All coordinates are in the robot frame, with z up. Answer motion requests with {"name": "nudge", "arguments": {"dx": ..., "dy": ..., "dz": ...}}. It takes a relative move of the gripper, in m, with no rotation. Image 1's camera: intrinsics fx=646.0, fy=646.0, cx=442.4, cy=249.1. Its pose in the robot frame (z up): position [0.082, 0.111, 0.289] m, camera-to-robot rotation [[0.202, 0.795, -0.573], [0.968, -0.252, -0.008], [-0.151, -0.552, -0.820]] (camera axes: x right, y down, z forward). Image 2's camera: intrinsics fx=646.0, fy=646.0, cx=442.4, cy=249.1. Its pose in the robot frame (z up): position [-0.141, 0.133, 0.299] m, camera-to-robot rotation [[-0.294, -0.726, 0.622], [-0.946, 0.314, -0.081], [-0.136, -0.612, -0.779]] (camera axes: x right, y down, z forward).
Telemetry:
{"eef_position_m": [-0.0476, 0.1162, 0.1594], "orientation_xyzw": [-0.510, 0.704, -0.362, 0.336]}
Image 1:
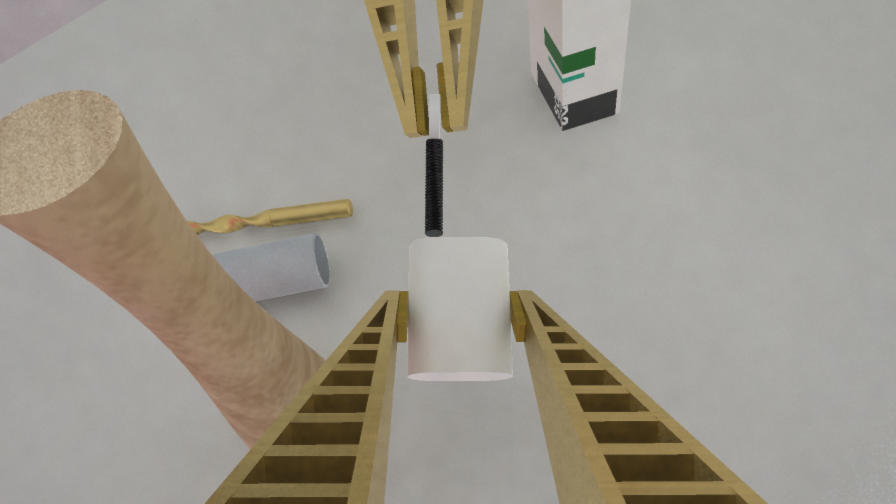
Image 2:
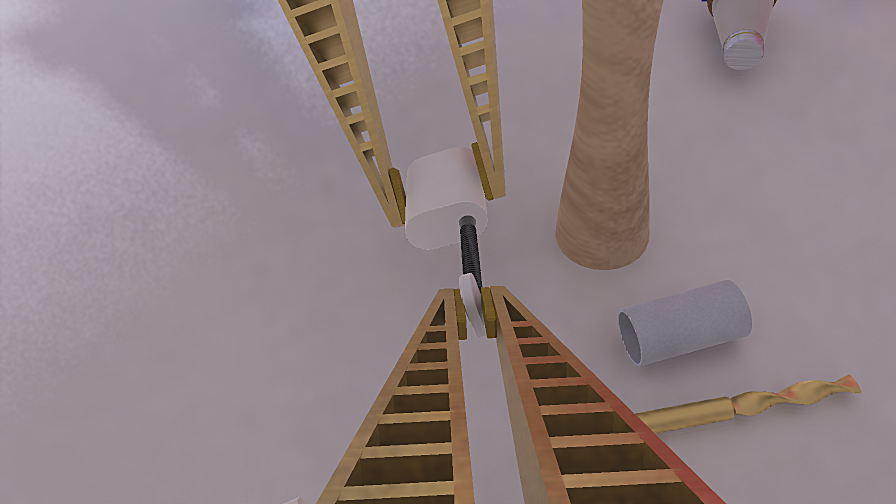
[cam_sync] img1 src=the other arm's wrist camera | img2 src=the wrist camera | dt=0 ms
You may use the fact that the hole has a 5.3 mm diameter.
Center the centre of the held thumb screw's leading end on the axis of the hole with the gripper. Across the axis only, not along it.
{"name": "nudge", "arguments": {"dx": 0.0000, "dy": 0.0000, "dz": 0.0000}}
